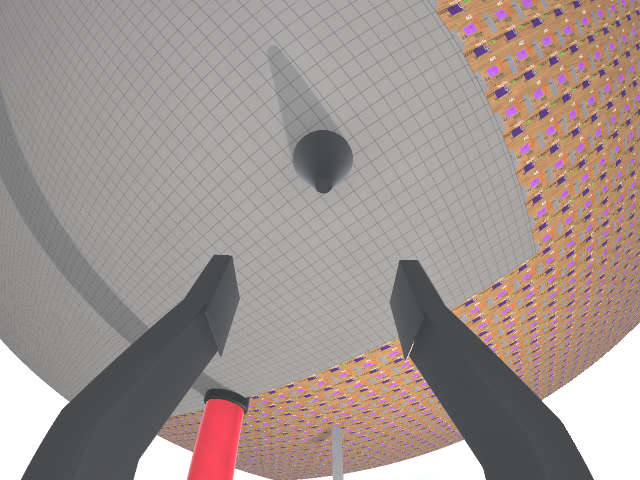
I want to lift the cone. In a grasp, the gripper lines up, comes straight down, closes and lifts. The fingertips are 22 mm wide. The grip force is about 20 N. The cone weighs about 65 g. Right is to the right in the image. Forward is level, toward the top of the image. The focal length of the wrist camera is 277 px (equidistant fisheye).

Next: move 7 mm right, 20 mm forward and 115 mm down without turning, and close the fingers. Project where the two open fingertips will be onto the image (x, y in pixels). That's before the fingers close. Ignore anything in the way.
(284, 158) and (369, 161)

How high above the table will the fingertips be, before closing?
48 mm

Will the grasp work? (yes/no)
yes
